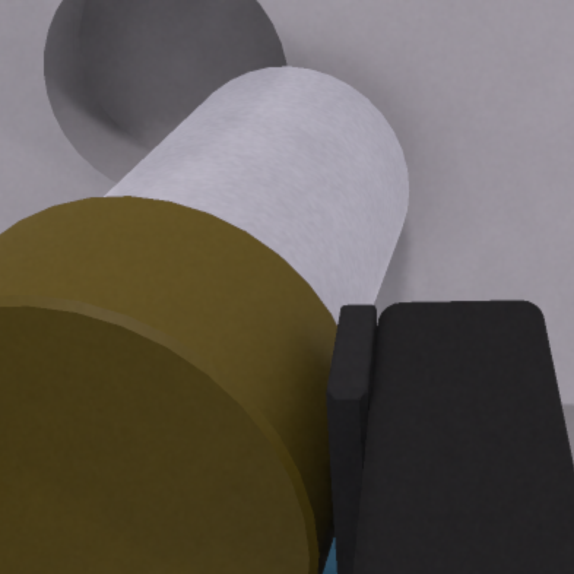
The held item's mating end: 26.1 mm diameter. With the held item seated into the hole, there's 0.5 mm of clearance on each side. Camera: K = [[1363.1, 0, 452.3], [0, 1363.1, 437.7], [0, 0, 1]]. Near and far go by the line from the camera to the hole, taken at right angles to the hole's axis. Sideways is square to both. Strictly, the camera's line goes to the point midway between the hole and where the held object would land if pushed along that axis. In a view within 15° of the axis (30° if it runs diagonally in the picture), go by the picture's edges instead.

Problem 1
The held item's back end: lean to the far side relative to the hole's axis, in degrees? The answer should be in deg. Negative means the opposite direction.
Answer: 3.6
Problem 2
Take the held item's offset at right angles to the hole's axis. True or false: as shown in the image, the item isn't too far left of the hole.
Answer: True
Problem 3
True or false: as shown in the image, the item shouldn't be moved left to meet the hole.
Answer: False
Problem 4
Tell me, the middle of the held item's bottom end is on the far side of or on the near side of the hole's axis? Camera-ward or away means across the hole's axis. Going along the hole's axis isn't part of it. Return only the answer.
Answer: far side
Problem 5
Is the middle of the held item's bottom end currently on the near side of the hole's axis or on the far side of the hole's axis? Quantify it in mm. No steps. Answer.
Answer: far side, 1.7 mm
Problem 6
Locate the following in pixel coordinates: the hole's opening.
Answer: [166, 79]
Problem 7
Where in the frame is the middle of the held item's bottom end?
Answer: [293, 184]
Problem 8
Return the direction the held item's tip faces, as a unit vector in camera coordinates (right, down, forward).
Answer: [0.09, -0.45, 0.89]
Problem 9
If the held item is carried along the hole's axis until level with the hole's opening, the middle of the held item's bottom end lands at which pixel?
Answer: [297, 173]
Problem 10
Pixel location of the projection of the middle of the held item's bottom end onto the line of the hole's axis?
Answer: [159, 88]
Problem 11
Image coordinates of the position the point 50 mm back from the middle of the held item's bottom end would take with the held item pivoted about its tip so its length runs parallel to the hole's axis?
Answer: [235, 359]
